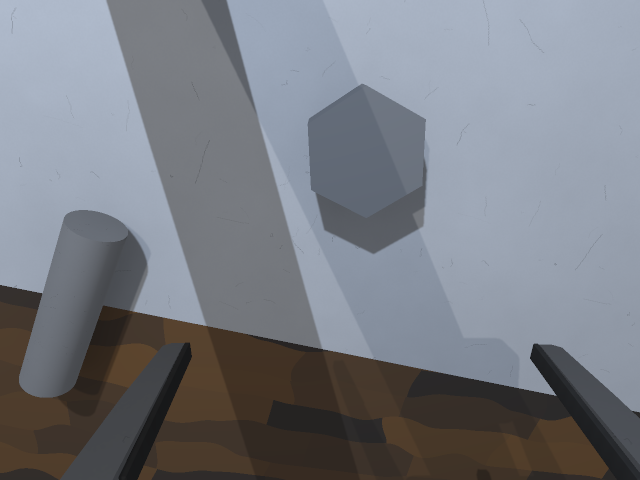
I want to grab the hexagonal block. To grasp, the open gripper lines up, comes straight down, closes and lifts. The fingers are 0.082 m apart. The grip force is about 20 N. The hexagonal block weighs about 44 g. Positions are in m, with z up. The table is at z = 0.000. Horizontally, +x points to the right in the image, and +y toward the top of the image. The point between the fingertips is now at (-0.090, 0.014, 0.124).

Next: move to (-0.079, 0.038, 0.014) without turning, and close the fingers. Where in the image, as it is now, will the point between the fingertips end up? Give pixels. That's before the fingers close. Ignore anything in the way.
(366, 158)

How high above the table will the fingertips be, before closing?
0.014 m

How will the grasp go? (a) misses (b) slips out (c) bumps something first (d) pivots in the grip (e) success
e

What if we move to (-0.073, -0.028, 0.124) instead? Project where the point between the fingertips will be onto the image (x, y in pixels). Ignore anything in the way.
(418, 473)

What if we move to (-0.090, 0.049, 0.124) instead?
(367, 210)
